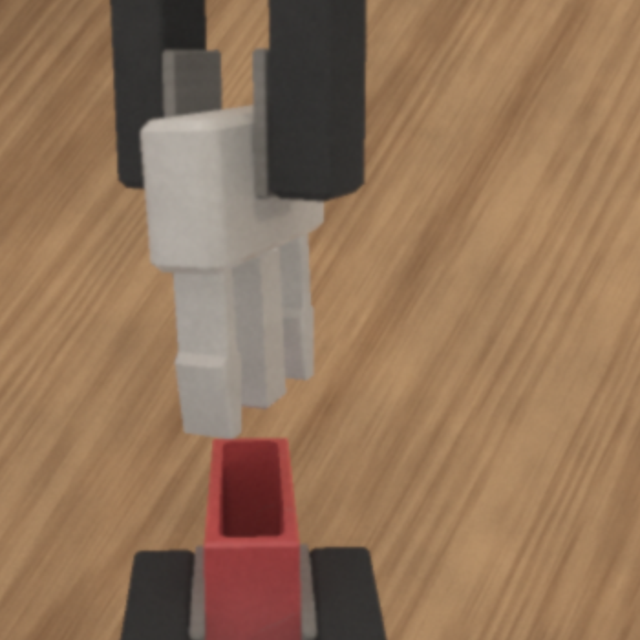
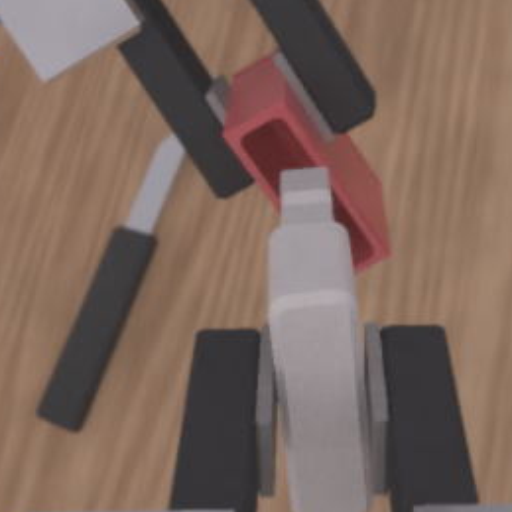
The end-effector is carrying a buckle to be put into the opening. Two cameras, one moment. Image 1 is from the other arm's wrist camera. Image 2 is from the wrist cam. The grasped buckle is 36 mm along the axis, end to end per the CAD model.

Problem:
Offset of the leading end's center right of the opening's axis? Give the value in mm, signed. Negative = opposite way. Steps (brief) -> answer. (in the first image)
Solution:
Leading end at (253, 401), opening at (250, 483)
Gap along the axis ≈ 10.3 mm
Pushed straight in, it lands at (254, 478)
Its miss has a component of 3.7 px right
Scale that way ≈ 7.98 px/mm
Offset = 3.7 / 7.98 = 0.5 mm
Answer: 0.5
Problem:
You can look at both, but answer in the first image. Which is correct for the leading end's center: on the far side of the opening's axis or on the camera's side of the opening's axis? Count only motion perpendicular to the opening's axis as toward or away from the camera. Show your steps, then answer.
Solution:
The first image: leading end at (253, 401), opening at (250, 483)
The second image: leading end at (311, 244), opening at (308, 198)
Let g be the gap along the axis, d the offset away from the first image's camera, and s the offset to the right in the first image
s ≈ 0.5 mm
In the first image it looks 10.0 mm out along the axis: 0.91 g + 0.42 d = 10.0
In the second image it looks 0.4 mm across the axis (right is positive): 0.52 d - 0.85 s = 0.4
Solving: g = 10.3 mm, d = 1.6 mm
Answer: Far side
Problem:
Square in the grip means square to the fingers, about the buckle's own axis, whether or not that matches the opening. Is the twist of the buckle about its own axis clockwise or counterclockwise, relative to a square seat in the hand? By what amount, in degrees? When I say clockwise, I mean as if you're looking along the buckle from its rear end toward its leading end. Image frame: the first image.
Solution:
Counterclockwise, 4°
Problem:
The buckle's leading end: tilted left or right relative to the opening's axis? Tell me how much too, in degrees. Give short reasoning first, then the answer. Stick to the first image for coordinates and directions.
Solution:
Leading end at (253, 401)
30 mm back along its center line: (240, 158)
If it were straight, that would be at (250, 158)
The difference has a component of 9.7 px left
At about 8.55 px/mm, that's 9.7 / 8.55 = 1.1 mm
Its rear end leans asin(1.1 / 30) = 2° that way, so its leading end points right
Answer: Right, 2°
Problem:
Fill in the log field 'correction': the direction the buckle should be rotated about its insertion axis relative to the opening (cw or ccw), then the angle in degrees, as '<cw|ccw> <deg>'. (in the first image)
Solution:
ccw 27
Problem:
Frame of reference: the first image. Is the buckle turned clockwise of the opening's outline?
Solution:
Yes.
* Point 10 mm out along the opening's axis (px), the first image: (249, 407)
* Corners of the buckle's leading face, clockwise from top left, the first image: (182, 432), (271, 369), (314, 374), (232, 439)
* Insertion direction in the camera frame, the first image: [0.01, 0.98, 0.22]
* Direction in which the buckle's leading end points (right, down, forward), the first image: [0.05, 0.97, 0.22]
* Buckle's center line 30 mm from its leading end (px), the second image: (321, 384)
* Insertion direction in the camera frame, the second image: [-0.01, -0.36, 0.93]
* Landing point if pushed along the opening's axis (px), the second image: (311, 207)
